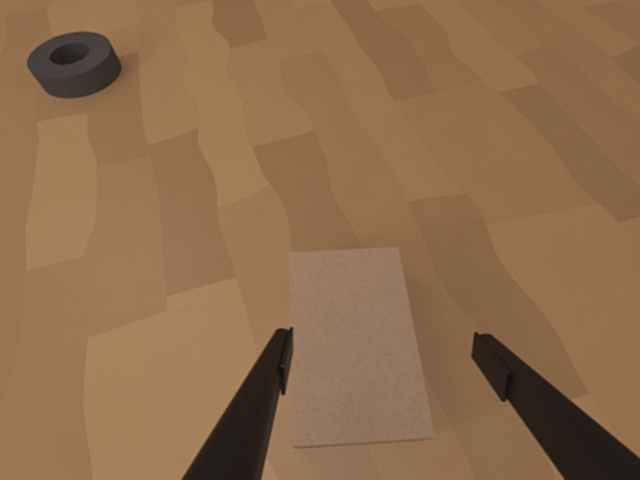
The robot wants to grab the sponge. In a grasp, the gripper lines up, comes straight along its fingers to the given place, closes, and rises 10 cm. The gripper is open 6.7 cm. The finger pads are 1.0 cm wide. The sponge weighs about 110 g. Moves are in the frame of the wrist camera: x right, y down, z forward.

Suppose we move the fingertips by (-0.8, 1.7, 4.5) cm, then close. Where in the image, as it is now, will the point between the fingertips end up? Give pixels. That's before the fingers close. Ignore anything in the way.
(351, 349)

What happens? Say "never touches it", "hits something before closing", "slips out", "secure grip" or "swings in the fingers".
secure grip
